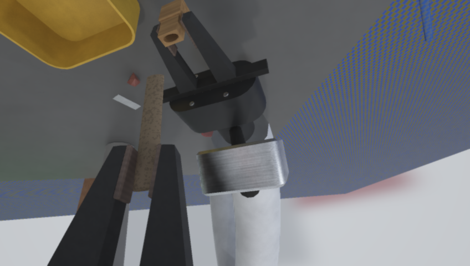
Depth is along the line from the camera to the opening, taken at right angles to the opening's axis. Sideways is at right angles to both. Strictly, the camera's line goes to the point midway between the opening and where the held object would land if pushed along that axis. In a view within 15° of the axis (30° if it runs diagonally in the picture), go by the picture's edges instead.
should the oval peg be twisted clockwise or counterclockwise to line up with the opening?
counterclockwise

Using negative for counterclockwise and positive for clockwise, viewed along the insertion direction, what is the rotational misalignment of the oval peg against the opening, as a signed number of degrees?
+15.0°

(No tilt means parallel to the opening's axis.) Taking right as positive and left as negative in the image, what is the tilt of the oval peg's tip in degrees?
-4.5°

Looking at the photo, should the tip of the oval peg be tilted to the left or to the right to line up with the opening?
To the right.

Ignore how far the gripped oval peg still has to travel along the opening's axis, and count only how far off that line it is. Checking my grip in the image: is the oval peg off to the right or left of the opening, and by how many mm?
Left, 4.2 mm

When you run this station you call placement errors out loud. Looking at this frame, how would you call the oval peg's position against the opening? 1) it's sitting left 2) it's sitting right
1

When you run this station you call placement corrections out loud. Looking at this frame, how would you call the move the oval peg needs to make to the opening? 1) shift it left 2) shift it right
2

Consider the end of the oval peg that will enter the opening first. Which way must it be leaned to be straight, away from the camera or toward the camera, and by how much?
Toward the camera, 5.9°

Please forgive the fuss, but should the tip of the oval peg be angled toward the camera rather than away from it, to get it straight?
Yes
